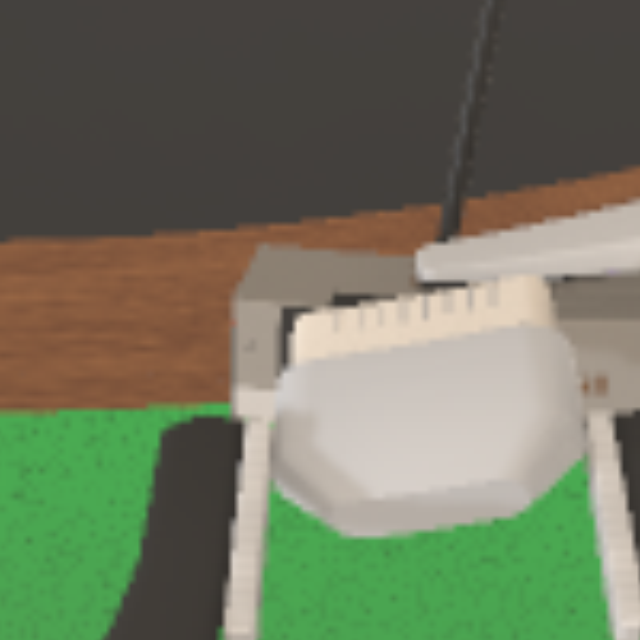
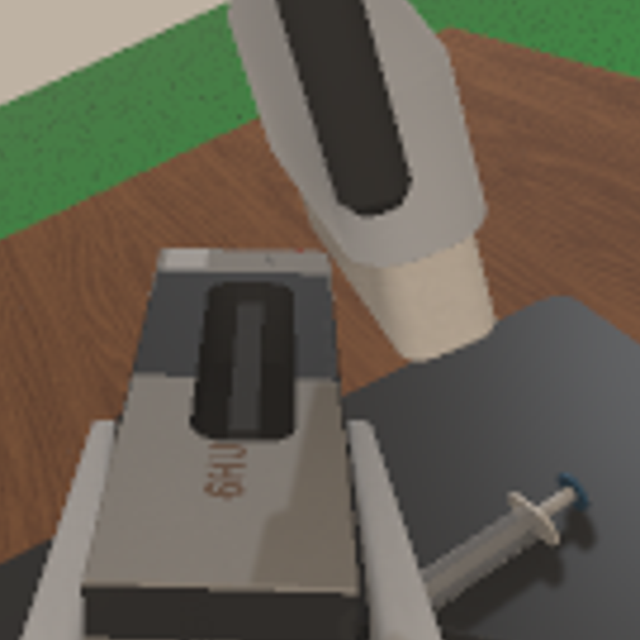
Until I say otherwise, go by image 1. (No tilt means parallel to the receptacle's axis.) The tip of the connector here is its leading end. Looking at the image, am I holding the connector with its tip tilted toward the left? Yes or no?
Yes
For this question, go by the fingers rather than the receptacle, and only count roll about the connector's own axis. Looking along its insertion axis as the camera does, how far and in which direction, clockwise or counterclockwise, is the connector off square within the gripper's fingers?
It's 14° counterclockwise off square in the fingers.
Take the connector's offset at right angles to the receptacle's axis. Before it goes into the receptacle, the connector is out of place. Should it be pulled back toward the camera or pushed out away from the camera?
Pushed out
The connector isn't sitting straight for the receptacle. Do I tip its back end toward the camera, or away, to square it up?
Toward
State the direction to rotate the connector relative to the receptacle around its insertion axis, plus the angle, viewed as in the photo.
clockwise, 15°
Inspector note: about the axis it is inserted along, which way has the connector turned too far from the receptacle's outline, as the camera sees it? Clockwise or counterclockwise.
counterclockwise
